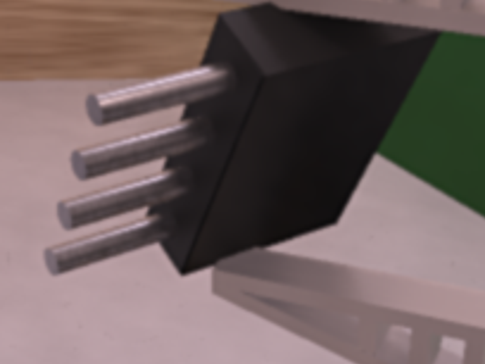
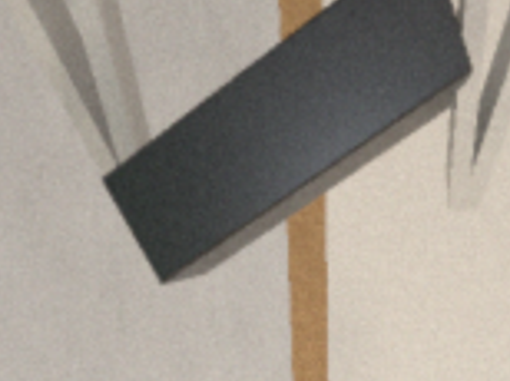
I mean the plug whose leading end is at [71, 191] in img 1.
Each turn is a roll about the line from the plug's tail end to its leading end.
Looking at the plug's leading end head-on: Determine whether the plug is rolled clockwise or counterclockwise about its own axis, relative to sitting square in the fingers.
clockwise
